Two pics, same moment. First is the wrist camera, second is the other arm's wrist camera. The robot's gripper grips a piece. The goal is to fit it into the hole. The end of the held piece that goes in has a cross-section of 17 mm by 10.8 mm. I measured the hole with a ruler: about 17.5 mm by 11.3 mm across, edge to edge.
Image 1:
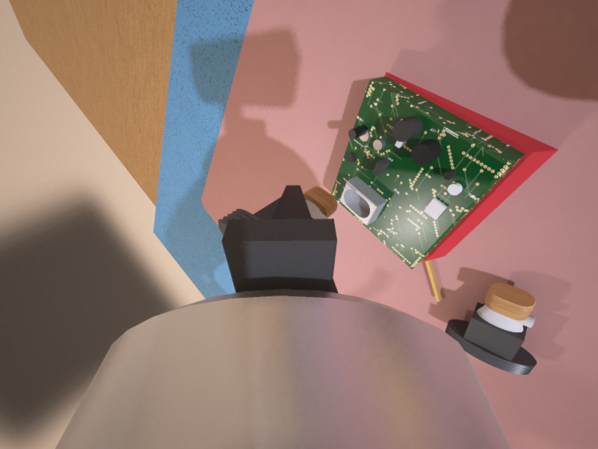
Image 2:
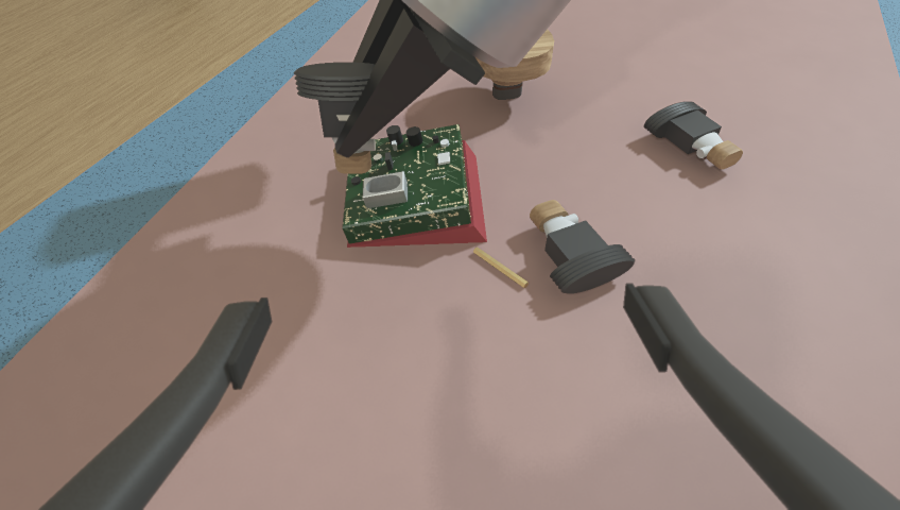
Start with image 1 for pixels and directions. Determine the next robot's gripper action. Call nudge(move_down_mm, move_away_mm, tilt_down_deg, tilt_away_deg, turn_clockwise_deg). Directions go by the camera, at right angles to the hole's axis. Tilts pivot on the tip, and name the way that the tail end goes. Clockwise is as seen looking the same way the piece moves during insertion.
nudge(9.5, -5.2, -8, 9, -1)

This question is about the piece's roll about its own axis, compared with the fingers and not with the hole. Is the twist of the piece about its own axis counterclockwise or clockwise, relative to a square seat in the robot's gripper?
clockwise
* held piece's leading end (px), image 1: (323, 199)
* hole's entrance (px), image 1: (356, 203)
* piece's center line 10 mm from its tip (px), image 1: (311, 208)
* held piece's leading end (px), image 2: (353, 167)
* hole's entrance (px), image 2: (383, 183)
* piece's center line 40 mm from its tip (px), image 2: (344, 90)
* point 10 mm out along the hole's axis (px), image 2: (377, 168)
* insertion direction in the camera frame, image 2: [0.18, 0.66, 0.73]
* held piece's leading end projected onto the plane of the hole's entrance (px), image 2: (361, 187)
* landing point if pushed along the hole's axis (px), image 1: (341, 190)
